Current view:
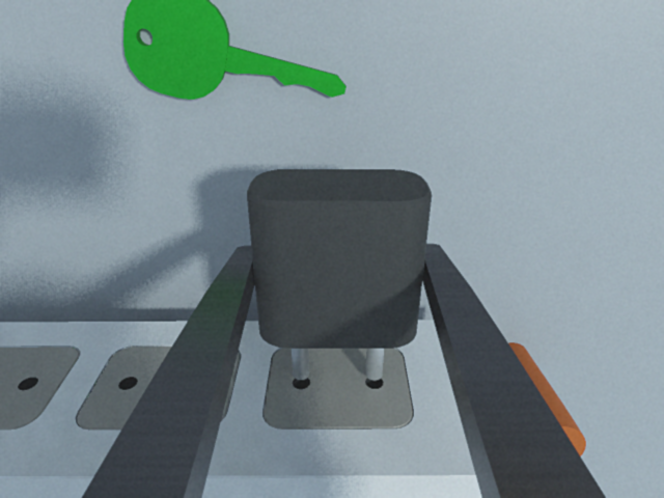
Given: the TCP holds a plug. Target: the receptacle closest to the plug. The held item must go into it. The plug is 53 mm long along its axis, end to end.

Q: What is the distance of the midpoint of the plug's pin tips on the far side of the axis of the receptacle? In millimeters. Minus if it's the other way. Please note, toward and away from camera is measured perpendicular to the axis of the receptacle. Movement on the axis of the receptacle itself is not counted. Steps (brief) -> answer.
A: Tip at [337, 375], receptacle at [337, 382]
Gap along the axis ≈ 1.2 mm
Pushed straight in, it lands at [337, 378]
Its miss has a component of 3.8 px farther from the camera
Scale that way ≈ 2.81 px/mm
Offset = 3.8 / 2.81 = 1.4 mm
=> 1.4
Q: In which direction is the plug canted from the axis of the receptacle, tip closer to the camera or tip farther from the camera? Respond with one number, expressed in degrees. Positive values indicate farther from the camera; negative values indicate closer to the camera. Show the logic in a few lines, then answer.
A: If it were straight, the plug would be seen about 45° from end-on
It's seen about 46° from end-on
Its rear end leans 46 - 45 = 1° farther from the camera, so its tip points closer to the camera
=> -1
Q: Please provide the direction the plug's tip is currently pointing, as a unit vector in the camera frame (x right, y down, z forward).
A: [0.00, 0.87, 0.49]
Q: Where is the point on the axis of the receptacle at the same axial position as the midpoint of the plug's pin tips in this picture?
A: [337, 379]
